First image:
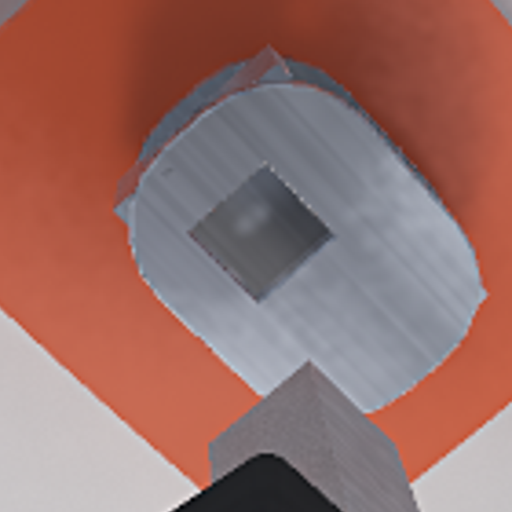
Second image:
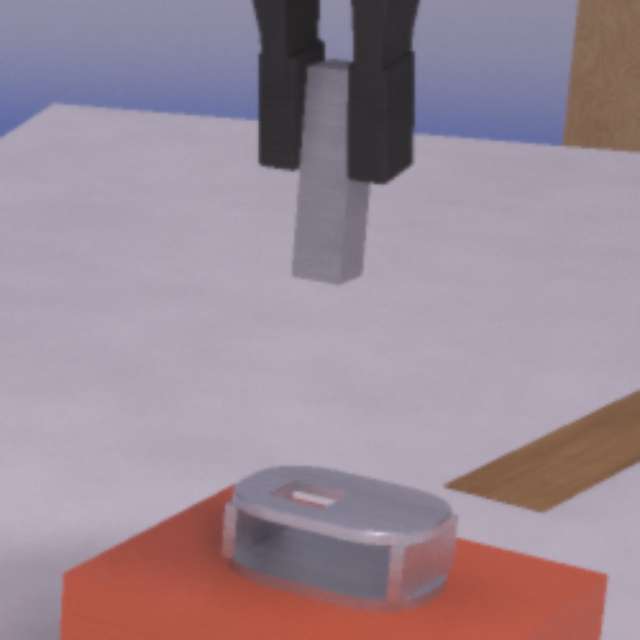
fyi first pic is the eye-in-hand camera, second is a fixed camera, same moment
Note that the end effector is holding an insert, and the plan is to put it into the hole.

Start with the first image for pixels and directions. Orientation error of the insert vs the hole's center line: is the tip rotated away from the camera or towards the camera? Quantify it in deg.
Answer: 0 deg

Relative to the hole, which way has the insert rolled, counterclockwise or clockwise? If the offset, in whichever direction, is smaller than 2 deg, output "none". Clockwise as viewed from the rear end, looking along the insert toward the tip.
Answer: none

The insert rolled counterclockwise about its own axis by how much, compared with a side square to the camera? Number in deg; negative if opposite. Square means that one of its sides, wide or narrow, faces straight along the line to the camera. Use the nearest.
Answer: 31

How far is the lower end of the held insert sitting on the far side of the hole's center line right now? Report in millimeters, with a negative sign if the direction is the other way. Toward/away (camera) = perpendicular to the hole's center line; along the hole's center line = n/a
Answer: 0.3
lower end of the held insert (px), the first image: (302, 444)
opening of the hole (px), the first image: (262, 234)
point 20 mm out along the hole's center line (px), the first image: (276, 296)
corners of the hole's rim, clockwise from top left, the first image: (189, 232), (266, 164), (334, 236), (258, 301)
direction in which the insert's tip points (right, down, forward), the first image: [-0.11, -0.28, 0.95]
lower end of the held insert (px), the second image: (326, 275)
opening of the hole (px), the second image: (309, 493)
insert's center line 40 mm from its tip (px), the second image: (341, 98)
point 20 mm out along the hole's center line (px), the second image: (316, 409)
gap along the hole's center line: 51.4 mm
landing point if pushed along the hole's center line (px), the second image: (308, 493)
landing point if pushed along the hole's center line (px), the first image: (258, 238)
